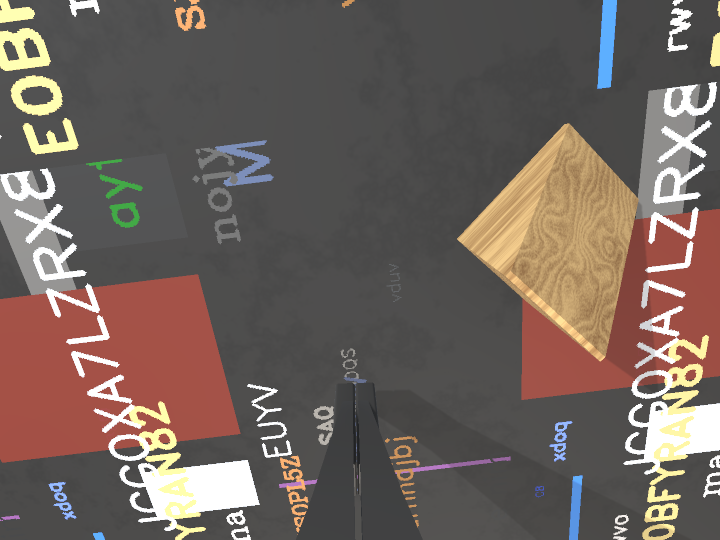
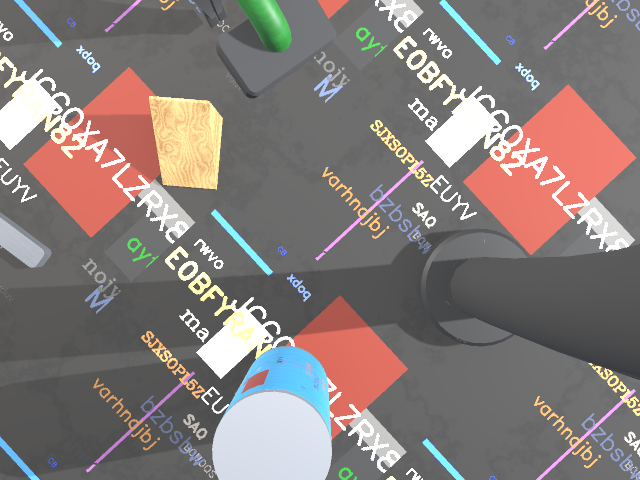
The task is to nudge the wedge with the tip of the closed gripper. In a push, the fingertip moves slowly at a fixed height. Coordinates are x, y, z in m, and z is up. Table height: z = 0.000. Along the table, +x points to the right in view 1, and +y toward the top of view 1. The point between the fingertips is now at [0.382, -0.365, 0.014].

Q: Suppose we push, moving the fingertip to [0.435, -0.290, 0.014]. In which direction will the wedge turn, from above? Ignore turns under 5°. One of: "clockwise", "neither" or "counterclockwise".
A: clockwise

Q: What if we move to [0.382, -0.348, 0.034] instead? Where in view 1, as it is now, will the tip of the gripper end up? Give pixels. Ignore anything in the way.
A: [355, 390]

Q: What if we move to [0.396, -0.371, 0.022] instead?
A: [392, 420]

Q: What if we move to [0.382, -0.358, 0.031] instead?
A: [355, 409]

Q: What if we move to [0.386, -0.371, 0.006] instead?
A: [364, 396]

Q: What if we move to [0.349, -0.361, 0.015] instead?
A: [275, 390]
